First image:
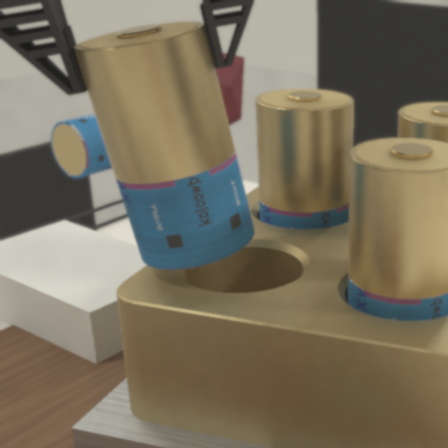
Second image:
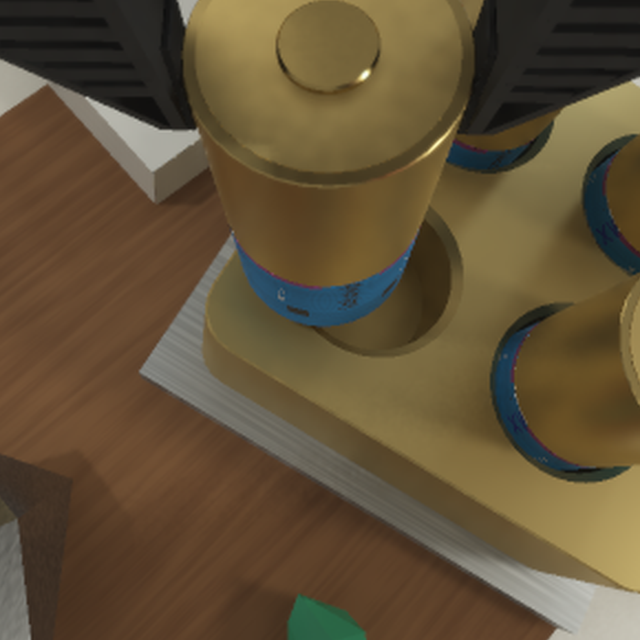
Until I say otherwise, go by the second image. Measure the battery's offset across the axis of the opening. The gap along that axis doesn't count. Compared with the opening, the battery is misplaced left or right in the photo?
Left

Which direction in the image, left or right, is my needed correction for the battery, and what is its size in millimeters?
Right, 12.7 mm

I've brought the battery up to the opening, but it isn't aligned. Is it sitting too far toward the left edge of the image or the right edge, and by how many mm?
The left edge, 12.7 mm

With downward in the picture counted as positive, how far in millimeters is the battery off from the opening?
-1.3 mm

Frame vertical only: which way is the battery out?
Toward the top

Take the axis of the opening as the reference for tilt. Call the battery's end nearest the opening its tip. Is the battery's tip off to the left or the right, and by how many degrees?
The right, 10°
